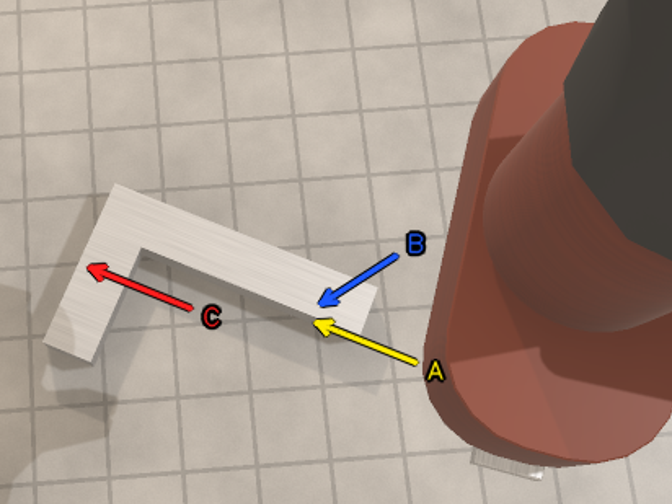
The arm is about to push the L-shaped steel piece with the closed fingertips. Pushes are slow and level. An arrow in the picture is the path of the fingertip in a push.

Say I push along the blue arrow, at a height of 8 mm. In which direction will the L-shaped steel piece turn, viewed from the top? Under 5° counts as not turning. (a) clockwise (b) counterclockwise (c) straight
a
